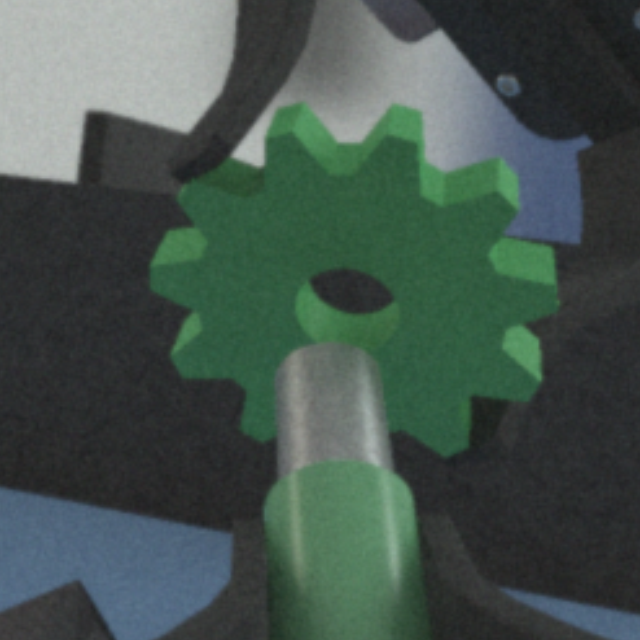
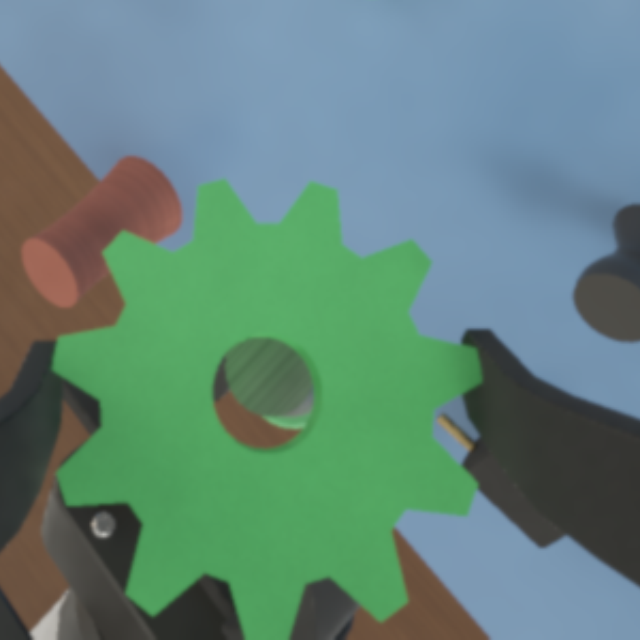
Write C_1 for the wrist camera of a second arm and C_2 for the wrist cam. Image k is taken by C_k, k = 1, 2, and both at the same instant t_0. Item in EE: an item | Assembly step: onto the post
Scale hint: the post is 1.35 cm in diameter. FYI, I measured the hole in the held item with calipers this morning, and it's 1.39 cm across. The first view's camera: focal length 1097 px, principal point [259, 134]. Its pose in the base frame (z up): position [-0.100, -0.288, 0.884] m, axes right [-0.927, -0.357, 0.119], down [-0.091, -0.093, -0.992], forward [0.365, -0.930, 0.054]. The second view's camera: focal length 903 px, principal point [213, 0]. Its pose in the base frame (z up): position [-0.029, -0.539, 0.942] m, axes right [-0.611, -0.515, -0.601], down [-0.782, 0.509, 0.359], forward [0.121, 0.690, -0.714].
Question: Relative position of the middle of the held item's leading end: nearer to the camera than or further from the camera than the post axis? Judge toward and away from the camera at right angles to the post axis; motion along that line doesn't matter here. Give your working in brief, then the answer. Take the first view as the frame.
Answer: Leading end at [346, 311], post at [327, 378]
Gap along the axis ≈ 9.9 mm
Pushed straight on, it lands at [353, 368]
Its miss has a component of 8.1 px nearer to the camera
Scale that way ≈ 5.27 px/mm
Offset = 8.1 / 5.27 = 1.5 mm
So: nearer
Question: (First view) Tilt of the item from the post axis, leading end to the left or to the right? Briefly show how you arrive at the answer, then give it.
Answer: Leading end at [346, 311]
10 mm back along its center line: [355, 270]
If it were straight, that would be at [341, 260]
The difference has a component of 13.2 px to the right
At about 7.06 px/mm, that's 13.2 / 7.06 = 1.9 mm
Its rear end leans asin(1.9 / 10) = 11° that way, so its leading end points to the left
So: left
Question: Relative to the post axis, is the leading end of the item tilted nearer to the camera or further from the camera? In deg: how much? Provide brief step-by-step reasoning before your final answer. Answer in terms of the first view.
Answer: Leading end at [346, 311]
10 mm back along its center line: [355, 270]
If it were straight, that would be at [341, 260]
The difference has a component of 9.5 px further from the camera
At about 5.14 px/mm, that's 9.5 / 5.14 = 1.8 mm
Its rear end leans asin(1.8 / 10) = 10° that way, so its leading end points nearer to the camera
So: nearer, 10°
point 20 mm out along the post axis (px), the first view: [318, 270]
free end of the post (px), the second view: [270, 366]
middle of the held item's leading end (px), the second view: [262, 391]
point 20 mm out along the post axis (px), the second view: [239, 358]
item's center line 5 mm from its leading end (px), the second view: [265, 391]
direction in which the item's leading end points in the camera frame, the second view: [-0.01, 0.39, 0.92]
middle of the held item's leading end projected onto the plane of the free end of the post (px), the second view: [276, 393]
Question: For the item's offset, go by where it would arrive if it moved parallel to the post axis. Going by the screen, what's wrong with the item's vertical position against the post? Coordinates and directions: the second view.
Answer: It's low
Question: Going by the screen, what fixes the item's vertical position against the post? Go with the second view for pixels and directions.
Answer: Bring it higher
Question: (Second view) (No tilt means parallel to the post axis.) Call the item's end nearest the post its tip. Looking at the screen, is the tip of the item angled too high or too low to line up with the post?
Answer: Too high
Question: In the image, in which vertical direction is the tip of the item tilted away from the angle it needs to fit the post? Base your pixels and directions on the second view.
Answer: Up
